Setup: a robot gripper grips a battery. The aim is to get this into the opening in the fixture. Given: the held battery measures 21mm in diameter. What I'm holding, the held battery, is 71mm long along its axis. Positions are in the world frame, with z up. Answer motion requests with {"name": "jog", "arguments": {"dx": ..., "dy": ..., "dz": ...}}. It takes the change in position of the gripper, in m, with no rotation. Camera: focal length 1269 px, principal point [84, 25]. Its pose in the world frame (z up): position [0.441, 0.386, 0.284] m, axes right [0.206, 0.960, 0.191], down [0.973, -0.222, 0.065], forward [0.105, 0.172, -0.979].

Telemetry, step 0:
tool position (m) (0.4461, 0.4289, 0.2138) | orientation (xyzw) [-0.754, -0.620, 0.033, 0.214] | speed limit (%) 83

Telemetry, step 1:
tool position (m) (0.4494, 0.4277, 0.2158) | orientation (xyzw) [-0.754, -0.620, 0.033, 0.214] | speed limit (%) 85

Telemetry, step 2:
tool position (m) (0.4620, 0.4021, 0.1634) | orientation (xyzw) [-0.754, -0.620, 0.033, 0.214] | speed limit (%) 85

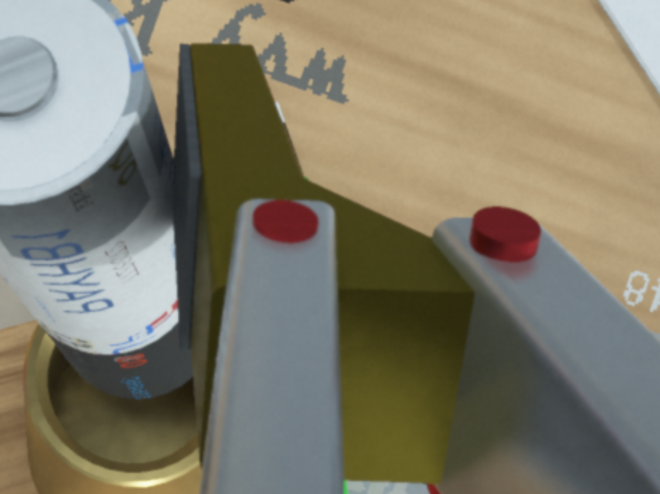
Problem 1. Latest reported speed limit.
85%
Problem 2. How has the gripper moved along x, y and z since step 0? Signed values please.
(0.0159, -0.0268, -0.0504)
